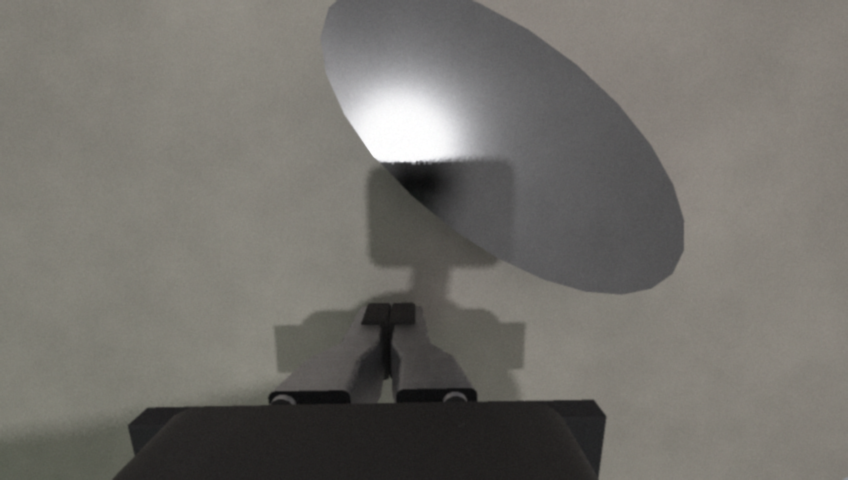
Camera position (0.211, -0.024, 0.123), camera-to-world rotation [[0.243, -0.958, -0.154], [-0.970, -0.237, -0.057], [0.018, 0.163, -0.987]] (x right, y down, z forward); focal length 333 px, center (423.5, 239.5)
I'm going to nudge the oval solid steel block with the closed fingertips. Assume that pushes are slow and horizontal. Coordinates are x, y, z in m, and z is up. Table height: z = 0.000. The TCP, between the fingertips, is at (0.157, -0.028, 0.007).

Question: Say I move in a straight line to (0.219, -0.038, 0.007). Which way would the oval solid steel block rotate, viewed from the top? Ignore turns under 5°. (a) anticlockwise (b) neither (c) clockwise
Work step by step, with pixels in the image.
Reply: The push goes from (392, 329) to (460, 171).
In the image, it goes mostly up.
The center of mass is at (506, 152).
The push's line passes left of the center of mass.
Pushing up, left of the center of mass, turns it clockwise.
Answer: c

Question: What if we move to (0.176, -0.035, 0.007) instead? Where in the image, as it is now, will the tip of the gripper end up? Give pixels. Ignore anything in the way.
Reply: (421, 286)
